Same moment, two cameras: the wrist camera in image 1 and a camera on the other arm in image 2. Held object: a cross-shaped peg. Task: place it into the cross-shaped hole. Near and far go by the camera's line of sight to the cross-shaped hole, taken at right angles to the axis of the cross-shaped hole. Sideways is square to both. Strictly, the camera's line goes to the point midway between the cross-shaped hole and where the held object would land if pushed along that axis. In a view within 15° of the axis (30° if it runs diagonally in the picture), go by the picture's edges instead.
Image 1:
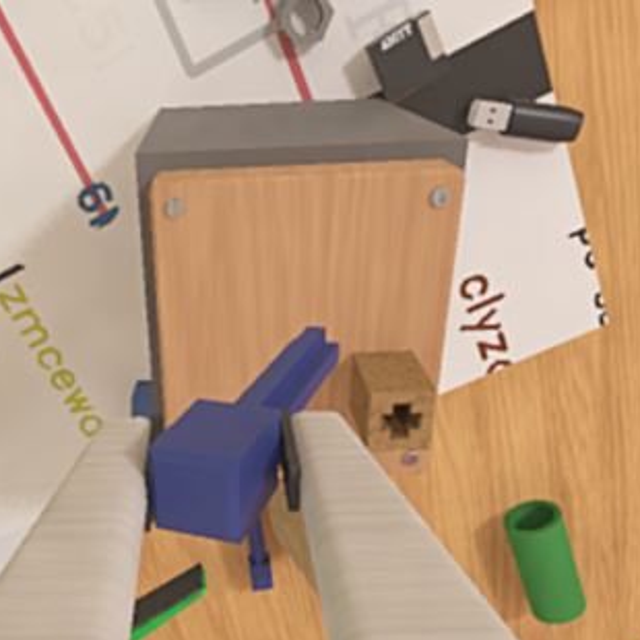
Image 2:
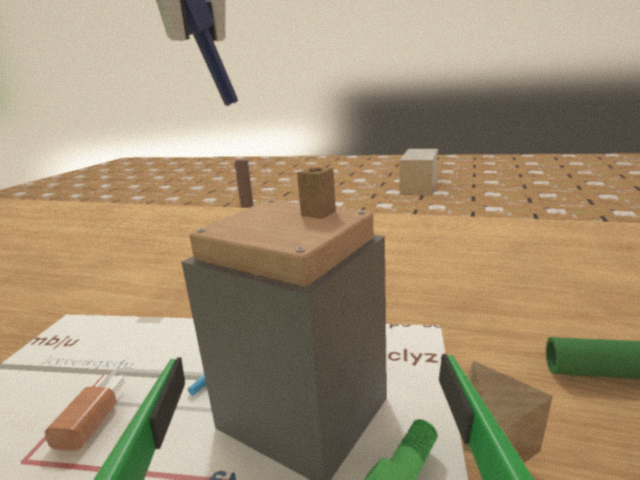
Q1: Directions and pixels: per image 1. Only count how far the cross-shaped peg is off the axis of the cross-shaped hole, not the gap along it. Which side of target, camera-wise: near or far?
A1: Near.
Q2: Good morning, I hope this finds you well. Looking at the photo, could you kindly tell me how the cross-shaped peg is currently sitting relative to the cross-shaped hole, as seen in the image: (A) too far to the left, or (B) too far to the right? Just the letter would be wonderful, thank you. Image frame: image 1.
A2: A
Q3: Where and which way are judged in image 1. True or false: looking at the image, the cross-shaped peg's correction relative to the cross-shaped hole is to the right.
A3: True
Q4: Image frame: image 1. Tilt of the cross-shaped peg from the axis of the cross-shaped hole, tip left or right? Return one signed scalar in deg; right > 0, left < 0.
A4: 19.6
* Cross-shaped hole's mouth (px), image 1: (400, 422)
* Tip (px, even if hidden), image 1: (316, 348)
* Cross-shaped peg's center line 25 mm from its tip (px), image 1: (267, 407)
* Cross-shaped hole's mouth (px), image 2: (315, 170)
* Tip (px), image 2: (231, 102)
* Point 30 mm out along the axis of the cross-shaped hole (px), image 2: (311, 113)
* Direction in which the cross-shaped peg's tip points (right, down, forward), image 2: [0.28, 0.74, 0.62]
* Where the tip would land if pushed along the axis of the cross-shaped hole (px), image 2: (241, 176)
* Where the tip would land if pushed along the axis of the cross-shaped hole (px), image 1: (294, 282)
